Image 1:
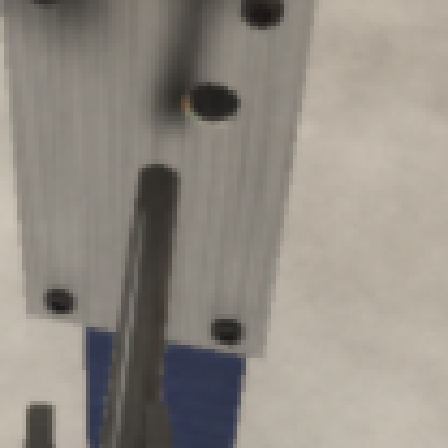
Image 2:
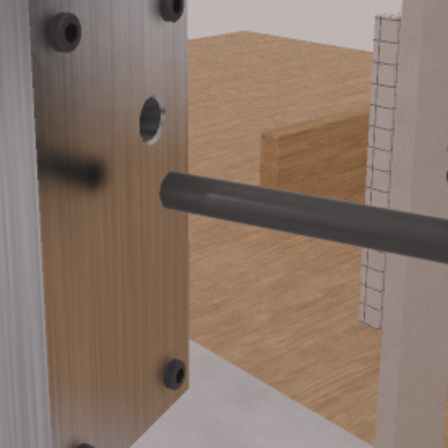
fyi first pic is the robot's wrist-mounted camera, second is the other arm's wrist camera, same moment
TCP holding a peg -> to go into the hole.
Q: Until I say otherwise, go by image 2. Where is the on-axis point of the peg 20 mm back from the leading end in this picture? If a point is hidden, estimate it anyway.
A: [317, 217]

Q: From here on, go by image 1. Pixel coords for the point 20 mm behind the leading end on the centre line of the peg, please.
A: [141, 325]

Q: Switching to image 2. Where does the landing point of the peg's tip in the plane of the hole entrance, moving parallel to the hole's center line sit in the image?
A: [132, 182]

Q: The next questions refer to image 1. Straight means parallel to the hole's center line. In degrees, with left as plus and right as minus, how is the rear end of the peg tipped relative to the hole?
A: -2°

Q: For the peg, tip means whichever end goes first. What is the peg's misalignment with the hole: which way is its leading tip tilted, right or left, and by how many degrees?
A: Left, 2 degrees

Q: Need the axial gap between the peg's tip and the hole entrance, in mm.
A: 5

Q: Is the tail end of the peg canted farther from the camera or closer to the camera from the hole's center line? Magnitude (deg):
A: 1 degree farther

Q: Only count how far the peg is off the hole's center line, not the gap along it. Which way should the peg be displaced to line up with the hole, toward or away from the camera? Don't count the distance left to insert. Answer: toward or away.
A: toward

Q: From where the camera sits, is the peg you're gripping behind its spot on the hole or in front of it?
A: Behind

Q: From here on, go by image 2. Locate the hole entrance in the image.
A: [152, 119]

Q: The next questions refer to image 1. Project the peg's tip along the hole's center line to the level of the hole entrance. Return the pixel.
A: [164, 144]

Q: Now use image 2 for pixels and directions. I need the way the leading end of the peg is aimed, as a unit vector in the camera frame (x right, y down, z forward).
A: [-0.87, -0.13, 0.48]

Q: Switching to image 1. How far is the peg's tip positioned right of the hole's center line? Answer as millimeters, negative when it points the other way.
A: -5

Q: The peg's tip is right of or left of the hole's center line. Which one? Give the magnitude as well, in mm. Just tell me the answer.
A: 5 mm left

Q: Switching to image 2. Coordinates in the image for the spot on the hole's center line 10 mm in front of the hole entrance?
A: [219, 129]

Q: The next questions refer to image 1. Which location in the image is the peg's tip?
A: [159, 175]

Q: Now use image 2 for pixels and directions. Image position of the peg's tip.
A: [166, 189]

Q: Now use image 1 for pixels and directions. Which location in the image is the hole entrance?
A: [212, 105]

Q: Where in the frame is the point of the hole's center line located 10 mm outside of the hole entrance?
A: [204, 167]
